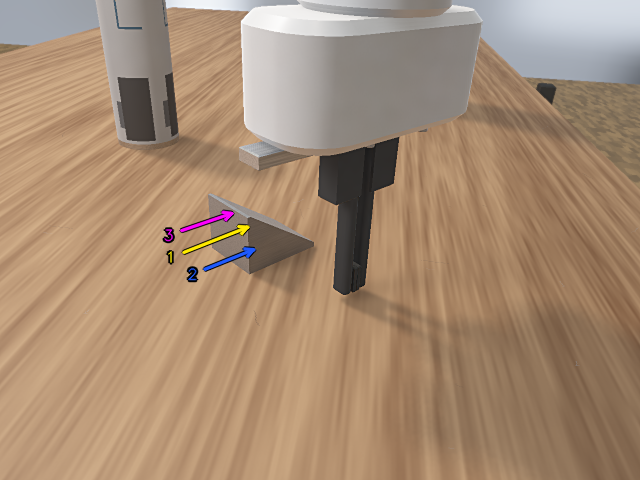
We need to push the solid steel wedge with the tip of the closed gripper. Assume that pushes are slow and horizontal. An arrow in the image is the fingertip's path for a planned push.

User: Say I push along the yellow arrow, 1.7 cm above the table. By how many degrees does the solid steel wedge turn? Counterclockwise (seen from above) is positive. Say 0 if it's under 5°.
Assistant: 0

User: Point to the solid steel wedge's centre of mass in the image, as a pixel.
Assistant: (253, 232)
